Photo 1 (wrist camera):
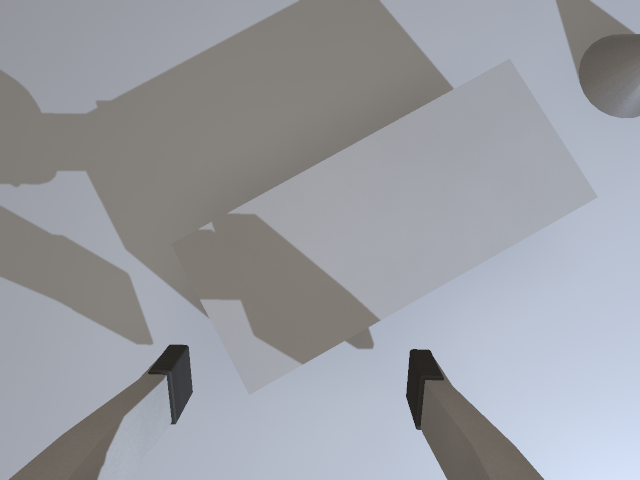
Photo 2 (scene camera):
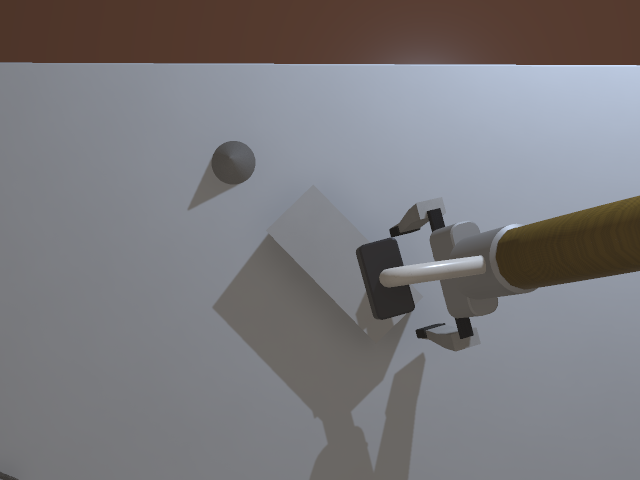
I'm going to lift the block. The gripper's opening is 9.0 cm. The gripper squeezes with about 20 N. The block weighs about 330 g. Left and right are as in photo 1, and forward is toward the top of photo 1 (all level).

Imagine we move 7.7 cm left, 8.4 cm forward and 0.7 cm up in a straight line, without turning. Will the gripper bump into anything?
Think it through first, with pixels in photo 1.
Path of the gripper's tip: (299, 371) to (116, 170)
Height above the table: 1.8 cm to 2.5 cm
After 2.1 cm, a finger hits the block at (377, 312).
Answer: Yes.
